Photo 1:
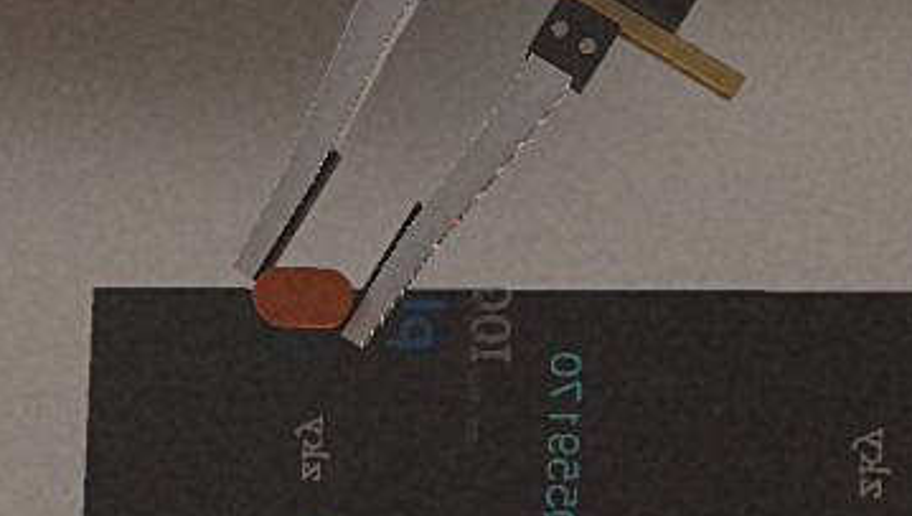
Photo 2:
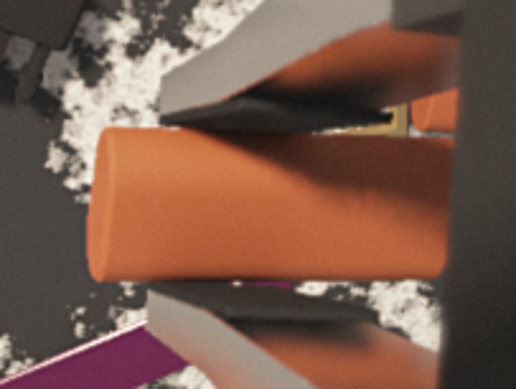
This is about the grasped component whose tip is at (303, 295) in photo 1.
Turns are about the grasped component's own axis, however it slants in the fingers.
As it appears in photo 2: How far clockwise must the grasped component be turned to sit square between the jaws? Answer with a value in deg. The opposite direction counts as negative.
-30

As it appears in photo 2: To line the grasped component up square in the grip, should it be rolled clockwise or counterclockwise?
Counterclockwise

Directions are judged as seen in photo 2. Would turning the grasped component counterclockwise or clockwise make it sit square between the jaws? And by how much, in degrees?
Counterclockwise, 30°

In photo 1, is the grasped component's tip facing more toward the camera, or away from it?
Toward
